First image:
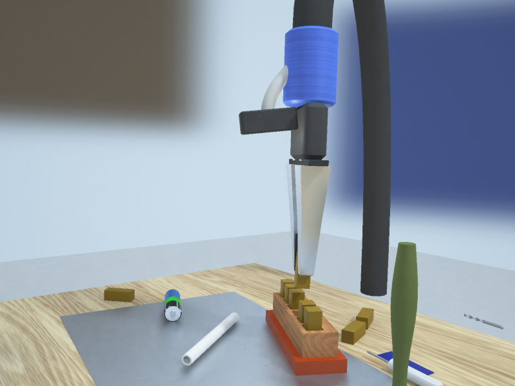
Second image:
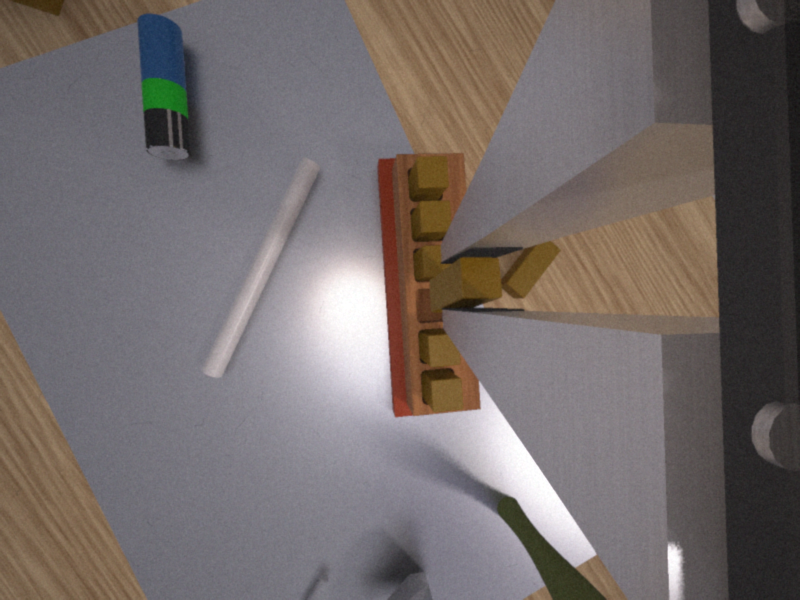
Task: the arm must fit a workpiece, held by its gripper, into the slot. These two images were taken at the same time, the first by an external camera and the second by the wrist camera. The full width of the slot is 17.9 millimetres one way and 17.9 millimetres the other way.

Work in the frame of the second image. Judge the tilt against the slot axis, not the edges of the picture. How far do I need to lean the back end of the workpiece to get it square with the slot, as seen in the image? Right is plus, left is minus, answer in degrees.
-5°

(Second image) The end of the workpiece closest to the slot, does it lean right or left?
It leans left.

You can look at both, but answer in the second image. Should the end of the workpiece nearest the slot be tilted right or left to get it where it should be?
right

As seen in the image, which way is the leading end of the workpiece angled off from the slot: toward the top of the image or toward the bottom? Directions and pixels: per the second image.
bottom

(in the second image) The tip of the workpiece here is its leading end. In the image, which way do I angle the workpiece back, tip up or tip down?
Tip up

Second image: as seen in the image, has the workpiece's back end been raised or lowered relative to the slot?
it's been raised.

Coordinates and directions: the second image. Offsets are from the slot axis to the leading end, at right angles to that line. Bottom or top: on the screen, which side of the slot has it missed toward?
top

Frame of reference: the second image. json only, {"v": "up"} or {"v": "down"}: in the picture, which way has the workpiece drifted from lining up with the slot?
{"v": "up"}
